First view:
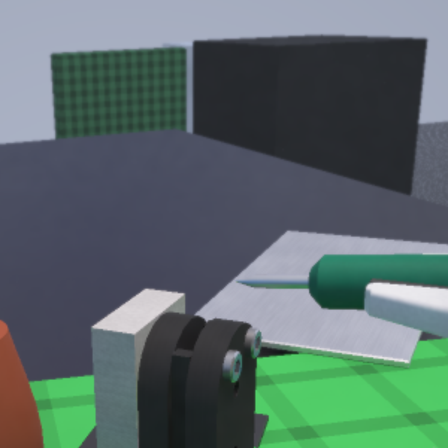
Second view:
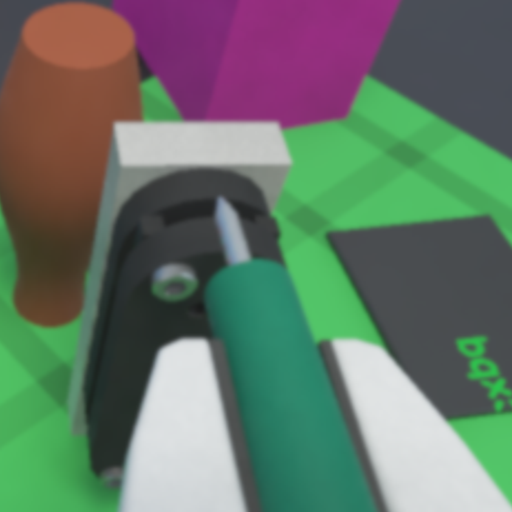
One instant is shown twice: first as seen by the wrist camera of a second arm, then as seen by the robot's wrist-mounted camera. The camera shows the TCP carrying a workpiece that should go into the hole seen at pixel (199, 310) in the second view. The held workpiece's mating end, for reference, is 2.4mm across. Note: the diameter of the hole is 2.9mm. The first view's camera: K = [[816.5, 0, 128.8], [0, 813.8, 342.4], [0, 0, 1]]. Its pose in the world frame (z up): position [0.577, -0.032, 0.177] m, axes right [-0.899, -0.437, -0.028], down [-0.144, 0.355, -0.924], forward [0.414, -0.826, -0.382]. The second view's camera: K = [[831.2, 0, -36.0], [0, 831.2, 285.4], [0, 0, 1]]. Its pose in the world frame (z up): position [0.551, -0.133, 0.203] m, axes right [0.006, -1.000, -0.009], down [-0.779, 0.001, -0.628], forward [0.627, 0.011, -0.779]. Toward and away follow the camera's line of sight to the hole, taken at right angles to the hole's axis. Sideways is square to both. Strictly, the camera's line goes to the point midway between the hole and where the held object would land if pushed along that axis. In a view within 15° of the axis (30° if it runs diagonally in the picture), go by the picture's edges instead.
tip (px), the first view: x=235, y=281
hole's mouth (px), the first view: x=236, y=389
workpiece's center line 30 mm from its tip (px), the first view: x=415, y=282
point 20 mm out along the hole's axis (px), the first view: x=343, y=408
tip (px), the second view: x=220, y=198
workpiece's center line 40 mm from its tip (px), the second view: x=310, y=494
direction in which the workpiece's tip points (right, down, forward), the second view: [0.03, -0.70, 0.71]
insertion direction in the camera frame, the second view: [0.01, -0.78, 0.63]
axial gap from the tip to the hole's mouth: 0.2 mm
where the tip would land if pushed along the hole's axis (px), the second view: x=219, y=197
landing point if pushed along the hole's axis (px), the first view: x=234, y=280
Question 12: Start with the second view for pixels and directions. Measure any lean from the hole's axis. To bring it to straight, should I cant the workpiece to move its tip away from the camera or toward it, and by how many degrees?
Tip toward the camera, 6.6°
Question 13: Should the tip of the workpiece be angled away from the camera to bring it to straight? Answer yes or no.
no
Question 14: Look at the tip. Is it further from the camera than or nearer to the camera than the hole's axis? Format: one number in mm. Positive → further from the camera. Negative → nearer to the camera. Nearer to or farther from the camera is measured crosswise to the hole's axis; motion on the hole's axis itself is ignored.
-21.6
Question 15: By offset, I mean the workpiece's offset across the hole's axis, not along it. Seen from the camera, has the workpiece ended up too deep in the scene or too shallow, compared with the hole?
Too shallow
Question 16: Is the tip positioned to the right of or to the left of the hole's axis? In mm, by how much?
right, 5.6 mm
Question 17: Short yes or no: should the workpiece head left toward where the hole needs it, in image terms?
Yes
